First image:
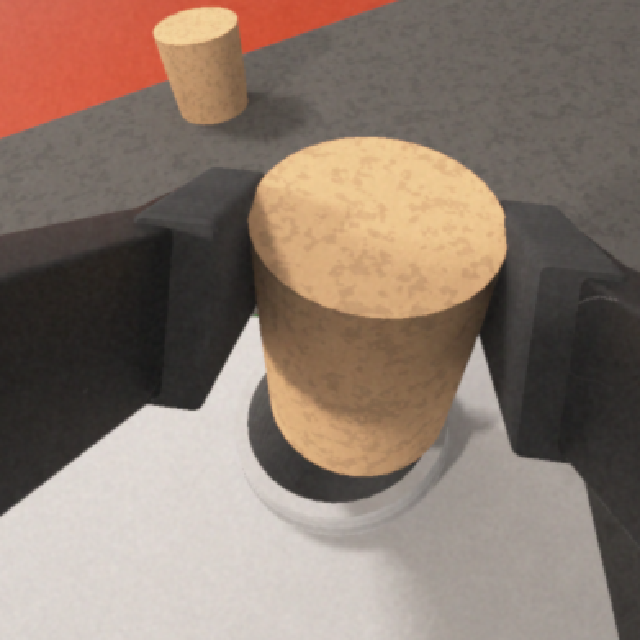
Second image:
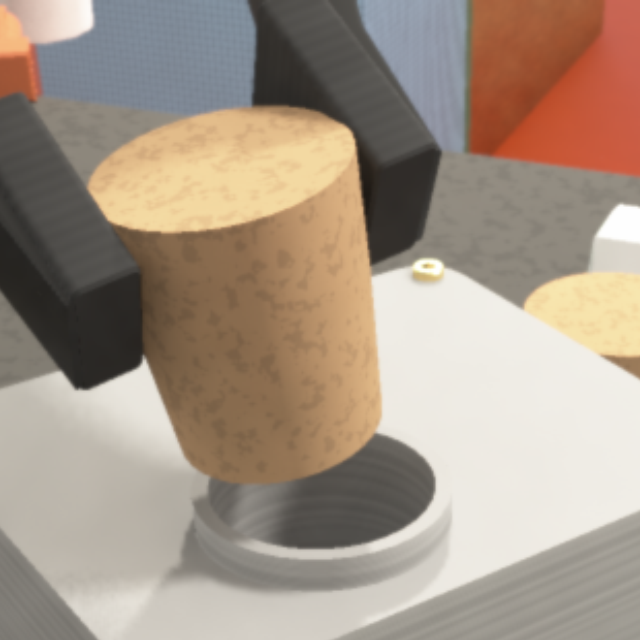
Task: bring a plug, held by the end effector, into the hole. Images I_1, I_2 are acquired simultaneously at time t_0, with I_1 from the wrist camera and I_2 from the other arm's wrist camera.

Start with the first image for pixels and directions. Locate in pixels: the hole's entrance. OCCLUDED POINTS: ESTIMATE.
(340, 409)
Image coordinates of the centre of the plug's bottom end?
(358, 389)
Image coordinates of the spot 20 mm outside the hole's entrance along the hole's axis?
(328, 335)
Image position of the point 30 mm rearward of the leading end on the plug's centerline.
(372, 263)
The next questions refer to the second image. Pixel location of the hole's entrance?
(322, 484)
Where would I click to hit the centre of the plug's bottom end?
(281, 422)
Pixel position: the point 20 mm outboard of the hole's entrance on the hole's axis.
(316, 362)
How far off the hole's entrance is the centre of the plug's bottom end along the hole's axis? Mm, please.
10.4 mm
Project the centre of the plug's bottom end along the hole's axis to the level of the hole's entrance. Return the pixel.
(284, 483)
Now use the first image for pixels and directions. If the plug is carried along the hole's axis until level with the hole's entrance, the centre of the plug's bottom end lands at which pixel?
(363, 426)
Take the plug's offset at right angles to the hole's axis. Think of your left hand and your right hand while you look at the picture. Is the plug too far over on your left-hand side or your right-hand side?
It's too far over on the right-hand side.
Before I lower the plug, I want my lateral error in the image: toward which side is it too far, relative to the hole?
The right.
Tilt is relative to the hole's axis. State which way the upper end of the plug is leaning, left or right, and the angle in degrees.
Right, 8 degrees
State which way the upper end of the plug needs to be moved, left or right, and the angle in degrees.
Left, 8 degrees
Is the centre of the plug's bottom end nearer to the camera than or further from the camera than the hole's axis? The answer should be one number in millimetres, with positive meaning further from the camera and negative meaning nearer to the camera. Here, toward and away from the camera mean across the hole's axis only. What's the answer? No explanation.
-4.1
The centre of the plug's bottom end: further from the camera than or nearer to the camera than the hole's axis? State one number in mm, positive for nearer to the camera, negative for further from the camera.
4.1
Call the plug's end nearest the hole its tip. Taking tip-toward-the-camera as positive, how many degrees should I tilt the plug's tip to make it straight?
3 degrees
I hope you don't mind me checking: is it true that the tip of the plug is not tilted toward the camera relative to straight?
Yes
